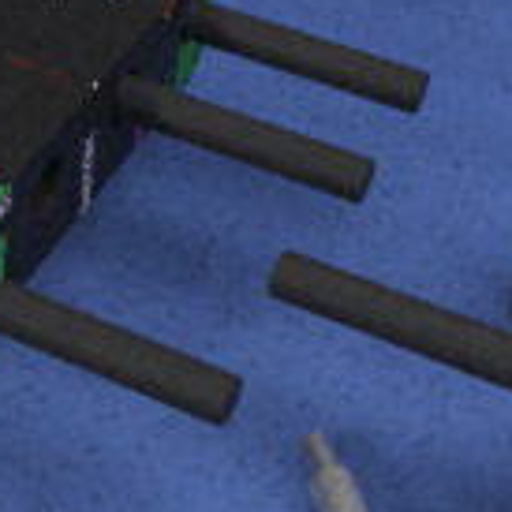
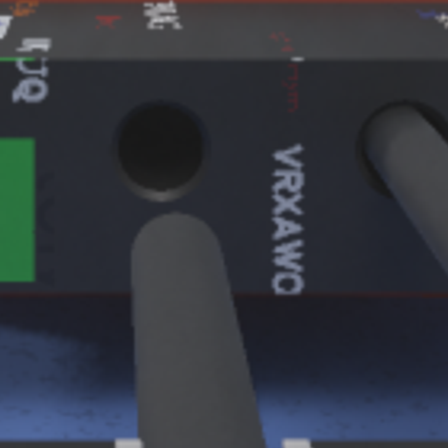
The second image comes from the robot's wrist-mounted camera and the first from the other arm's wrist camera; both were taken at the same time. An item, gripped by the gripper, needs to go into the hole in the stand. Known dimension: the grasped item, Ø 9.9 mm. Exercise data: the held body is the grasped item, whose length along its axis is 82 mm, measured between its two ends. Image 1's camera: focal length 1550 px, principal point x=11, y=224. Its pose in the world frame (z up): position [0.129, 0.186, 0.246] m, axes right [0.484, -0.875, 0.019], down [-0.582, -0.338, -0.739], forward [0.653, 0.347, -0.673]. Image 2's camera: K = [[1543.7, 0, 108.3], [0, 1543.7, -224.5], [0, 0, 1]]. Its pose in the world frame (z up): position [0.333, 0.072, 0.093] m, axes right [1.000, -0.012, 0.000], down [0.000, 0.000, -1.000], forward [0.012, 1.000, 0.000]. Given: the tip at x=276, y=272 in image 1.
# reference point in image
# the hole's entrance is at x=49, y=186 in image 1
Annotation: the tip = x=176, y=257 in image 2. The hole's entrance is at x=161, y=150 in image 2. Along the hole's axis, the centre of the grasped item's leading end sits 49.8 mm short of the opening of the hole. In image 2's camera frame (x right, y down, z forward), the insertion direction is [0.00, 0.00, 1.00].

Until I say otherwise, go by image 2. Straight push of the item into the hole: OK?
Yes. It's lined up and straight, so push it straight in.
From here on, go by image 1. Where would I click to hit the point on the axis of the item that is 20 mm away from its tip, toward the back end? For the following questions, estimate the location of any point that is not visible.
x=376, y=310
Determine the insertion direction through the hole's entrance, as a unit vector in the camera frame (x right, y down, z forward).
[-0.87, -0.35, 0.35]
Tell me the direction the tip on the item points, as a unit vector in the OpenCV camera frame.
[-0.87, -0.35, 0.36]
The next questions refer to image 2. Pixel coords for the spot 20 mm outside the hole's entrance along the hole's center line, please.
x=166, y=188
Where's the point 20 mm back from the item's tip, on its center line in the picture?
x=184, y=321
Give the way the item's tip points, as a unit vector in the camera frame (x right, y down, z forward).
[0.00, 0.00, 1.00]
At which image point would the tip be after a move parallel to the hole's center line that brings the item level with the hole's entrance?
x=161, y=147
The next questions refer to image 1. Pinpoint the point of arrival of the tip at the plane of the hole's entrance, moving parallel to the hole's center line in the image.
x=49, y=184
